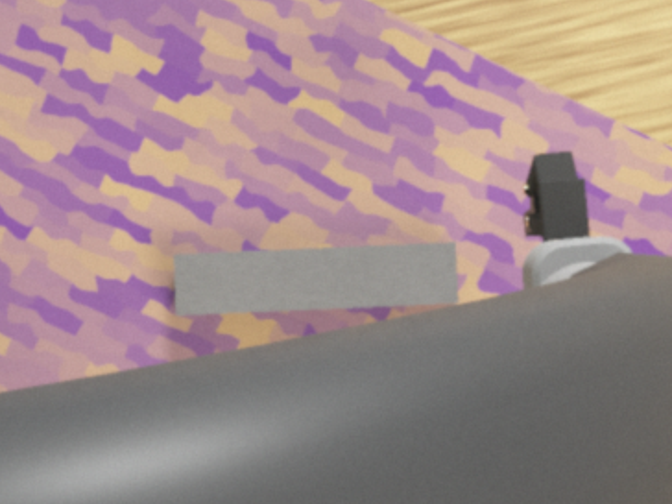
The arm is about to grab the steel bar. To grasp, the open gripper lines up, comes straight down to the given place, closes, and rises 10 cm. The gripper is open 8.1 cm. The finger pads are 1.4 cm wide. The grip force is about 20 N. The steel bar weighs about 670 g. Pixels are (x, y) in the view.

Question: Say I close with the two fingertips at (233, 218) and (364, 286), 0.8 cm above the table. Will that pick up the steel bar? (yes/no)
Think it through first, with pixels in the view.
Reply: Way in: a finger hits the steel bar at (366, 287).
Answer: no
